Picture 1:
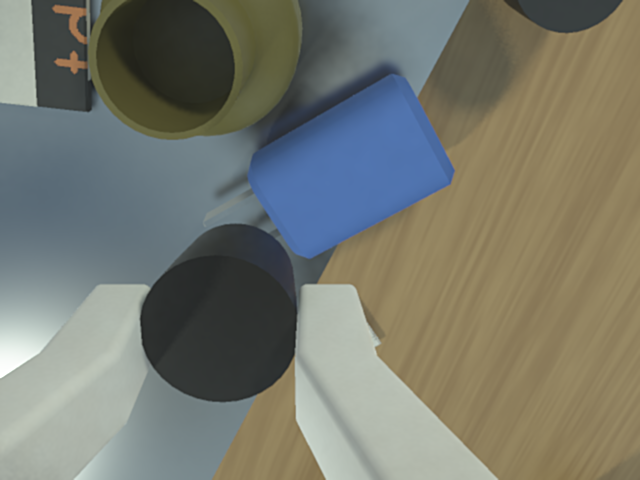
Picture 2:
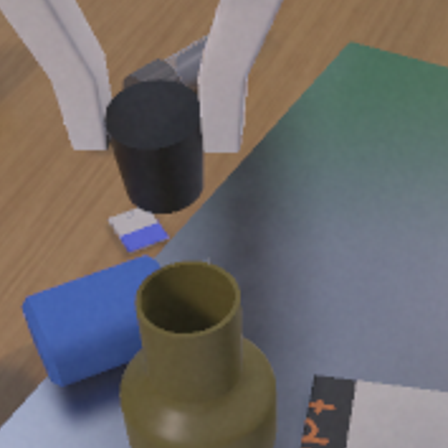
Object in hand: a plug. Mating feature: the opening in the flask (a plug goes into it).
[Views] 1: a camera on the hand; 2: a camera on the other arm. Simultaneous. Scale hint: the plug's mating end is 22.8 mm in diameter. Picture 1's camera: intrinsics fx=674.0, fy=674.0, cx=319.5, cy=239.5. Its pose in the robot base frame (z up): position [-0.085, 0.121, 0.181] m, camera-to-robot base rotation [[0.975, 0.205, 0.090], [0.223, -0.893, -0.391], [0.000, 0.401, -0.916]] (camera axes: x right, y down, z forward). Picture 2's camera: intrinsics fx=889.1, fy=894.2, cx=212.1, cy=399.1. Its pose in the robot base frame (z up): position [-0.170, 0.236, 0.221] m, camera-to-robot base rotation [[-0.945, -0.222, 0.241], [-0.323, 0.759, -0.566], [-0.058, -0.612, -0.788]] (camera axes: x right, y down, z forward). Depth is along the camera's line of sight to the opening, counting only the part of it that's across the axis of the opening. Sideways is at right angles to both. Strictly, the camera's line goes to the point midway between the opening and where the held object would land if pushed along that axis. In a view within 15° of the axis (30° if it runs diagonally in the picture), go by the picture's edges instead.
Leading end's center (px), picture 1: (237, 277)
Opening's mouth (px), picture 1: (165, 65)
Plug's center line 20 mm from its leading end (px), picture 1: (222, 320)
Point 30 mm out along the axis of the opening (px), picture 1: (116, 103)
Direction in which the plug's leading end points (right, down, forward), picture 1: [0.00, -0.28, 0.96]
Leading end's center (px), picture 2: (165, 184)
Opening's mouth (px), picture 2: (187, 297)
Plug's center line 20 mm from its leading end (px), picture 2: (155, 126)
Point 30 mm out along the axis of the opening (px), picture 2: (176, 199)
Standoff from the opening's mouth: 3.2 mm
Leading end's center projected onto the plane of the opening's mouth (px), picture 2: (166, 193)
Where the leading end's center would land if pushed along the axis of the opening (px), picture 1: (239, 270)
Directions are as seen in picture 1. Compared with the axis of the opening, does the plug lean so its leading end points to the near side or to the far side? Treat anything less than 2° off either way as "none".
Far side
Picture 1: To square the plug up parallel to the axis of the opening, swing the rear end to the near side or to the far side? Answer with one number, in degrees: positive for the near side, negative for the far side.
-6.5
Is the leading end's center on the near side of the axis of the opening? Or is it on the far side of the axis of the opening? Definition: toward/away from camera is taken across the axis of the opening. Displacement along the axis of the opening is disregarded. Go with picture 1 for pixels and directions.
Far side
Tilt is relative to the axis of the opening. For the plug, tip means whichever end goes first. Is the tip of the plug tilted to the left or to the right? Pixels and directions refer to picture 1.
The tip is tilted to the right.
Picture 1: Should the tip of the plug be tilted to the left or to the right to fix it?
The tip should be tilted to the left.
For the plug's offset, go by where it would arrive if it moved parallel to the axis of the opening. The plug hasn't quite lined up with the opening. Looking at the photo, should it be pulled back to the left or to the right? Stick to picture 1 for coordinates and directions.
It should be pulled back to the left.
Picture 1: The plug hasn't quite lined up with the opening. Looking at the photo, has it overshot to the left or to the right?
It has overshot to the right.
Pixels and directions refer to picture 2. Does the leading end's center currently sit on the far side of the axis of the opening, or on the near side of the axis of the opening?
Far side
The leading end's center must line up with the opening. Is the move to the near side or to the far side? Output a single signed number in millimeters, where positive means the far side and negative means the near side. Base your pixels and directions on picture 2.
-39.6
